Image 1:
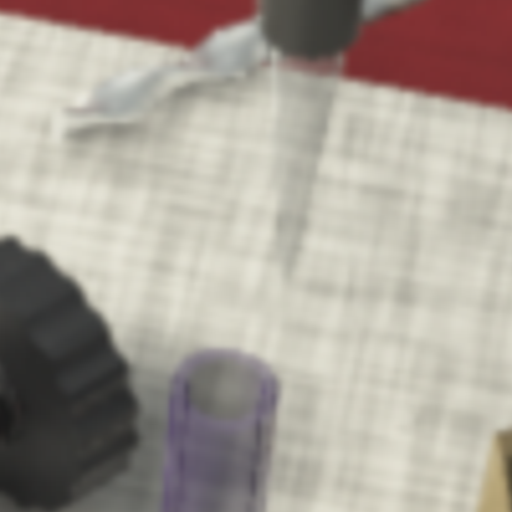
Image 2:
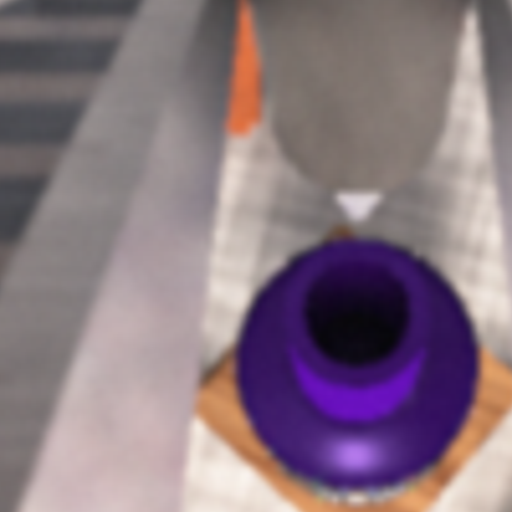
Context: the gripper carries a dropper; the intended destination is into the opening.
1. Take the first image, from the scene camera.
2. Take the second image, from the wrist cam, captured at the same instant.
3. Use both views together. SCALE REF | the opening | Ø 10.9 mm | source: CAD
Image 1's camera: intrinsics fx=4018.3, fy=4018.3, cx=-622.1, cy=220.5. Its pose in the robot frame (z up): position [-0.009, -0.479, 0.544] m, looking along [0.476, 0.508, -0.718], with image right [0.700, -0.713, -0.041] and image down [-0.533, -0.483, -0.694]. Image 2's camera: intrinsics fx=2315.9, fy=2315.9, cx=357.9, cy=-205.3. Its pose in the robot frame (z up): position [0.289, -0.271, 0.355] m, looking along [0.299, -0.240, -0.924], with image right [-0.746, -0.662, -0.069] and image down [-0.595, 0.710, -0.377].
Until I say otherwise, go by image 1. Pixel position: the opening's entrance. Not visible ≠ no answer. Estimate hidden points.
[225, 389]
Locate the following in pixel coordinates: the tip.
[285, 274]
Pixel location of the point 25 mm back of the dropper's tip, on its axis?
[297, 152]
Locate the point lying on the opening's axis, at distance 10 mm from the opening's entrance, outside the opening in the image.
[229, 344]
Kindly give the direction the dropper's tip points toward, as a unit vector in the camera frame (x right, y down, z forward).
[0.11, 0.64, 0.76]
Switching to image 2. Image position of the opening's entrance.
[357, 312]
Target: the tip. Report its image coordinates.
[358, 208]
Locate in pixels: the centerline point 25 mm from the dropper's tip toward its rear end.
[358, 163]
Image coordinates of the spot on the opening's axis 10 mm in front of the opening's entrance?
[357, 301]
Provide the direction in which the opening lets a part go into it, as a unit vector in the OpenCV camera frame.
[0.00, 0.32, 0.95]
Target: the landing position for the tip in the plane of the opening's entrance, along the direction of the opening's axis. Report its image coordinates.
[358, 246]
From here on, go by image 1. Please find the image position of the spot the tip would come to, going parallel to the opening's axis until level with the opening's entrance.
[273, 388]
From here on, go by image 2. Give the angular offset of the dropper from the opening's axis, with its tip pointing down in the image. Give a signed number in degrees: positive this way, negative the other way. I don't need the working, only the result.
0
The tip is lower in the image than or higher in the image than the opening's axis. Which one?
higher
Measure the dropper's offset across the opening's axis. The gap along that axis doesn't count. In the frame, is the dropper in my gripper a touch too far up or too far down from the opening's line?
up
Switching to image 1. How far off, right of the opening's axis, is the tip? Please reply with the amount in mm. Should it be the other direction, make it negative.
6.5
